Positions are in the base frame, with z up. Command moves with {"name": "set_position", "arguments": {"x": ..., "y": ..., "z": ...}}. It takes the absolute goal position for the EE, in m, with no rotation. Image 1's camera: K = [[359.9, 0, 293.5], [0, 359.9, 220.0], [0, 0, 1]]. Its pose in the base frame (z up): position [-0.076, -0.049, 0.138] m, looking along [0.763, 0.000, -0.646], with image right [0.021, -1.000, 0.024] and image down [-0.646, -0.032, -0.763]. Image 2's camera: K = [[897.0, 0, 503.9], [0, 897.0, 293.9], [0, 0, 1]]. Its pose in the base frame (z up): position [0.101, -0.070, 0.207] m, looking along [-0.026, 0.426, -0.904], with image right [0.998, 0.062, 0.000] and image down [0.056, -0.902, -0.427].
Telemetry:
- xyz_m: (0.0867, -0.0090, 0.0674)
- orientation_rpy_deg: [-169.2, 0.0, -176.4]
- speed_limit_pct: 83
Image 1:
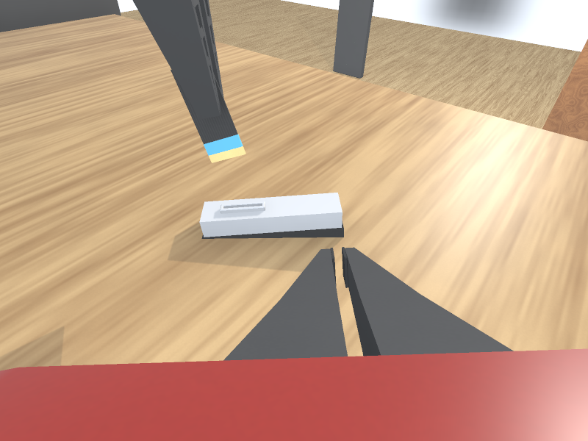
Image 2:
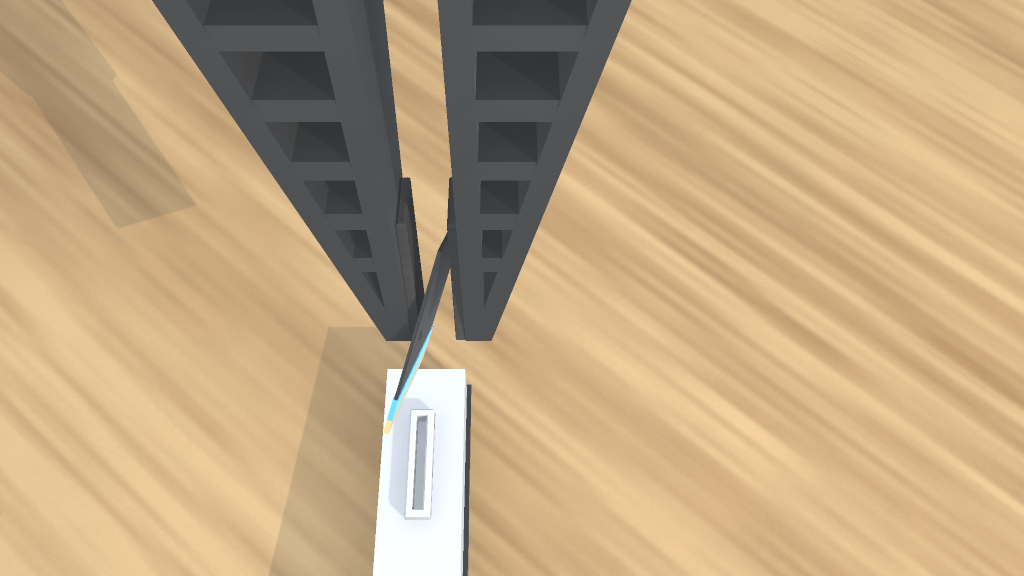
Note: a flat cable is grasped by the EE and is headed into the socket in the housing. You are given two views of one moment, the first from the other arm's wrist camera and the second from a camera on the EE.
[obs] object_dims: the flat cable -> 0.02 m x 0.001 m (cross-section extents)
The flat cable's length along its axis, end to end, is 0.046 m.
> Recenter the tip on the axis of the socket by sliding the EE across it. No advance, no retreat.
{"name": "set_position", "arguments": {"x": 0.0875, "y": -0.0113, "z": 0.0676}}

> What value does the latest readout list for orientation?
[-169.2, 0.0, -176.4]

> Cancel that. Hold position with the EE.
{"name": "set_position", "arguments": {"x": 0.0867, "y": -0.0090, "z": 0.0674}}
